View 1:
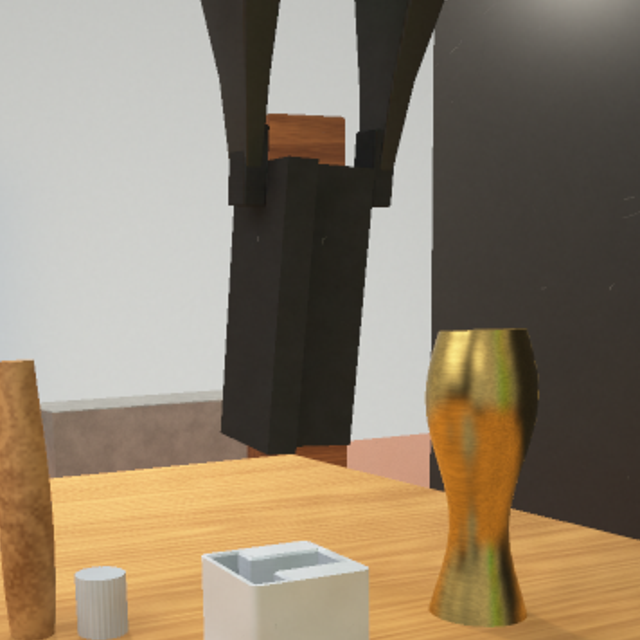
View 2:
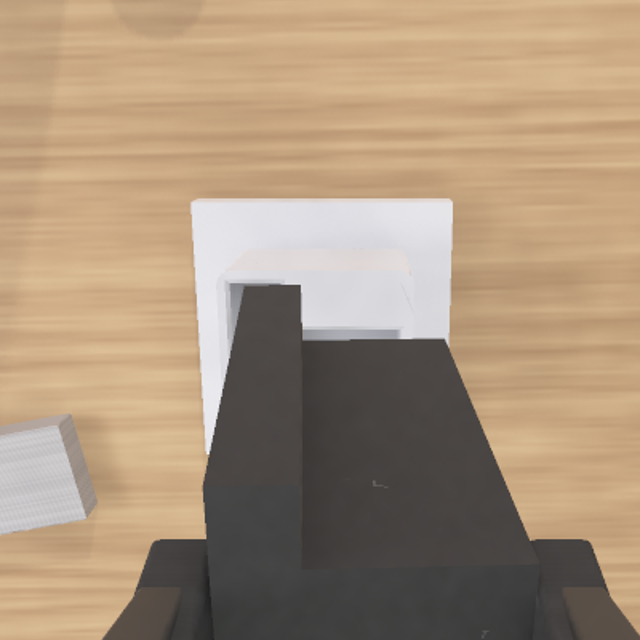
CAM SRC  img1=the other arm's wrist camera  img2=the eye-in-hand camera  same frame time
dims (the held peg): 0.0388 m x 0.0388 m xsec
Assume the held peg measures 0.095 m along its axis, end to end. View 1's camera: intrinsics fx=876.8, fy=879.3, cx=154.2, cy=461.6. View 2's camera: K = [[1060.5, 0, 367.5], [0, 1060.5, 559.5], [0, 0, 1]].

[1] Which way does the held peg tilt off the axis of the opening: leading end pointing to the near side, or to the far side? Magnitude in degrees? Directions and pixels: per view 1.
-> far side, 3°
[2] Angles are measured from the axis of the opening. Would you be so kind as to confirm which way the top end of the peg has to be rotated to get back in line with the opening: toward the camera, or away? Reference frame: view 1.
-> Away
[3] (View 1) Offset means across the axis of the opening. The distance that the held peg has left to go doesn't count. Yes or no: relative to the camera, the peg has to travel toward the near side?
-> Yes
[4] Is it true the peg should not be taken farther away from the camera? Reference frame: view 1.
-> Yes
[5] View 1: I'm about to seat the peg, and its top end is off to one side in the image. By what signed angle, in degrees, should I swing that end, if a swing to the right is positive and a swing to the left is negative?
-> -5°
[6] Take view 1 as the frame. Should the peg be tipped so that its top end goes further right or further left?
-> left
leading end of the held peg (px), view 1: [291, 441]
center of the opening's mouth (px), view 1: [282, 561]
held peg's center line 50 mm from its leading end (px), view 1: [301, 301]
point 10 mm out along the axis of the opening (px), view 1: [281, 534]
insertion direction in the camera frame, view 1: [0.04, 0.99, 0.15]
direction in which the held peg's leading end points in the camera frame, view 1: [-0.04, 0.97, 0.22]
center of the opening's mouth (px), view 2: [316, 369]
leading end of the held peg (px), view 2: [346, 381]
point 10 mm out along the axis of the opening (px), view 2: [314, 378]
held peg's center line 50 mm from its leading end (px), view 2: [358, 481]
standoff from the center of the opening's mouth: 42.1 mm
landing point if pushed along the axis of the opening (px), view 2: [350, 341]
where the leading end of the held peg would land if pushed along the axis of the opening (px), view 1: [292, 554]
